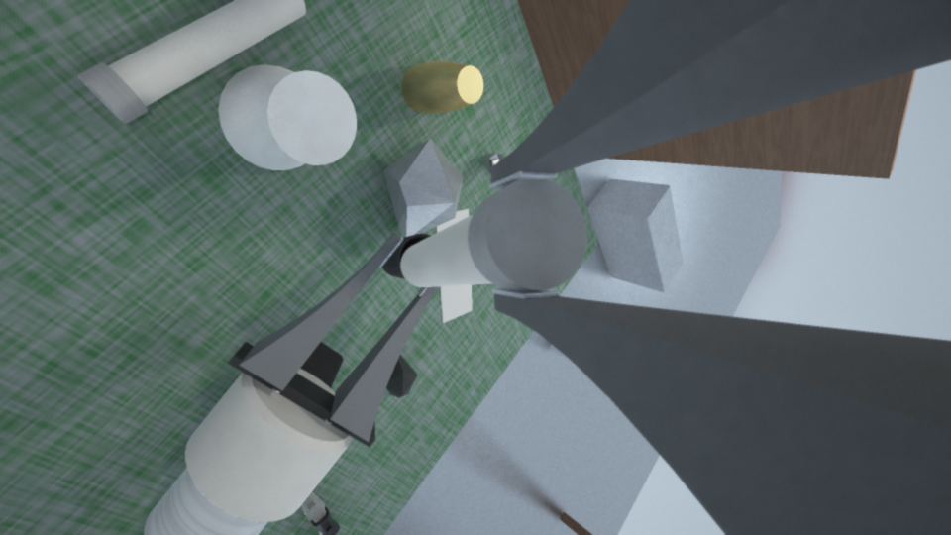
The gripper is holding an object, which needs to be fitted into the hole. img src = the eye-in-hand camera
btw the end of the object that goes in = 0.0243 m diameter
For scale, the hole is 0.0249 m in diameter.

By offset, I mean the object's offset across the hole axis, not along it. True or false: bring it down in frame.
False
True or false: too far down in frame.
True
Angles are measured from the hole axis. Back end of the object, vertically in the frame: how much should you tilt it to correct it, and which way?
4°, down
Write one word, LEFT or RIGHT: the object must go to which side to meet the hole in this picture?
RIGHT
